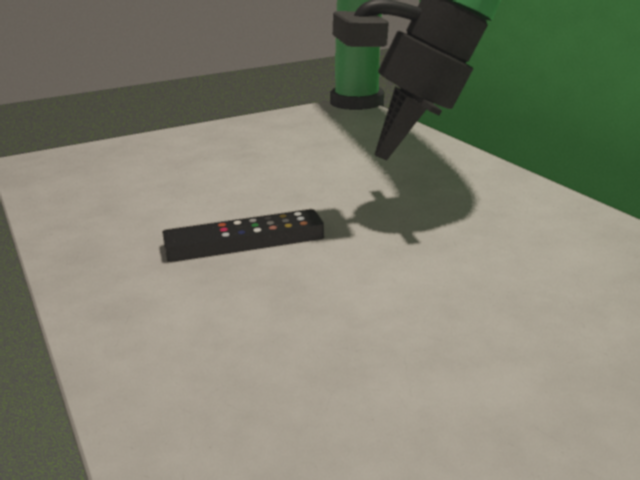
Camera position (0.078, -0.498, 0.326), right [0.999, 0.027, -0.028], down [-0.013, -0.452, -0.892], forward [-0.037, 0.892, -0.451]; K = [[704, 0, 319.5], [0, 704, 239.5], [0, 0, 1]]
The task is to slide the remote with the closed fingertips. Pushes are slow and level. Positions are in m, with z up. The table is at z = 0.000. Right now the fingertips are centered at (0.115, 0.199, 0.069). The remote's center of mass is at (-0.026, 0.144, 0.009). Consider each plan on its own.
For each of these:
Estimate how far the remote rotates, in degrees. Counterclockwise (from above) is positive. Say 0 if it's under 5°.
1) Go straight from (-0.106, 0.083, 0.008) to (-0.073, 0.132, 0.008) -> -19
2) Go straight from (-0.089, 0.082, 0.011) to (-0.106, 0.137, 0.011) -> -23
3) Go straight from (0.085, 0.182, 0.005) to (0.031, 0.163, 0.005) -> 0
